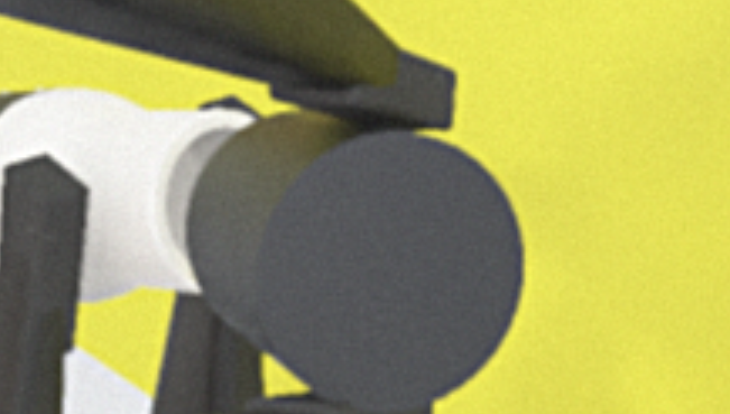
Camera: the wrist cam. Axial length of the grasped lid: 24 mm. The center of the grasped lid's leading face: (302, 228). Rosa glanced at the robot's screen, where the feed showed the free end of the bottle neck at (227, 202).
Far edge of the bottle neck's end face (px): (297, 206)
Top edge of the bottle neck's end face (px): (231, 110)
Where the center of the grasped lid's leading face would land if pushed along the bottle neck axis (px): (213, 223)
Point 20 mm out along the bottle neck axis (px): (375, 208)
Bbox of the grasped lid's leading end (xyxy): [184, 109, 413, 344]
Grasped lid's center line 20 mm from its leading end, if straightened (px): (470, 237)
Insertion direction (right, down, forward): [-0.70, -0.04, 0.71]
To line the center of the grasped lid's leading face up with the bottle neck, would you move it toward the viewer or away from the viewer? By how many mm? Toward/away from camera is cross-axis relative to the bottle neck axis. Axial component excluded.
Away, 1.5 mm
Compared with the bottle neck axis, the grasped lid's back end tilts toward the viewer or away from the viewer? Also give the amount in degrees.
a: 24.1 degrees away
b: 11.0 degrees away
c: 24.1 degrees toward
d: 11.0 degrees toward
c
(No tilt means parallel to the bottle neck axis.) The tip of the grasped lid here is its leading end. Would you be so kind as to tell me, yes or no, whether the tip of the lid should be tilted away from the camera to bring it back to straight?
No
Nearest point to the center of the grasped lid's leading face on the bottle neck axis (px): (316, 206)
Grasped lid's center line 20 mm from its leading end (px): (376, 265)
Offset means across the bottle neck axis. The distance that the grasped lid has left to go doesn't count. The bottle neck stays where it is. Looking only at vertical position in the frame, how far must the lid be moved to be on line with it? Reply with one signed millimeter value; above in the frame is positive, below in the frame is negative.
+2.0 mm
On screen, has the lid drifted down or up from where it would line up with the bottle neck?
Down
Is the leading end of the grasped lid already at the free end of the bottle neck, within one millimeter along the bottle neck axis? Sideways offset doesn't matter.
No
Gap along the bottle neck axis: 12.5 mm
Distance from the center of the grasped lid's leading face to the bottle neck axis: 2.5 mm
